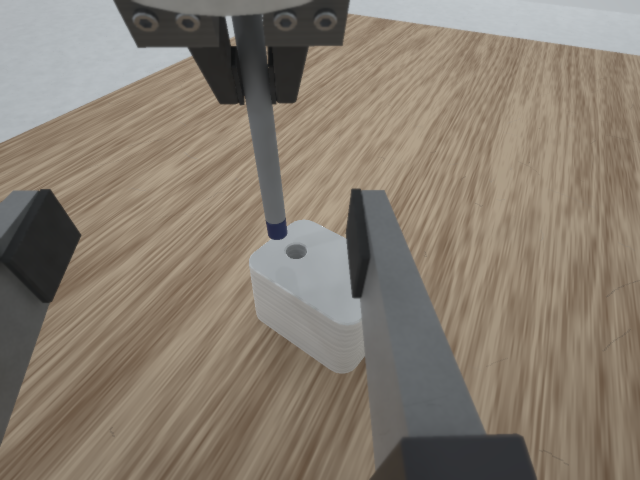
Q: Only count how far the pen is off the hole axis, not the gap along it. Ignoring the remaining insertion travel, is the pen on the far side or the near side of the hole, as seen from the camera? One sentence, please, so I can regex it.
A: It is on the far side.
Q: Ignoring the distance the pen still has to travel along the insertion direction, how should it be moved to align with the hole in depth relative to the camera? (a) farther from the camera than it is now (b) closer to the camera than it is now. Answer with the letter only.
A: b
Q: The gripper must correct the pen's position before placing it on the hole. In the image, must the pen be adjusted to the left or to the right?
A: To the right
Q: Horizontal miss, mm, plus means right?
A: -8.0 mm
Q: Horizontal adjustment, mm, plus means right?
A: 8.0 mm
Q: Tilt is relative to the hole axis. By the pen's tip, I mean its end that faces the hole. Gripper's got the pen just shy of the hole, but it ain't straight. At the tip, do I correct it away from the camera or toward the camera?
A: Toward
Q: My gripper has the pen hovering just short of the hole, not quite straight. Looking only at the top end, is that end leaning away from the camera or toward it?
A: Toward the camera.
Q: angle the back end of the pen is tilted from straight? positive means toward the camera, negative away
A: +3°
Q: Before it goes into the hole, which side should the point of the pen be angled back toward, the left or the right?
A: It should be angled back toward the left.
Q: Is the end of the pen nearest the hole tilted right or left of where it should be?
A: right
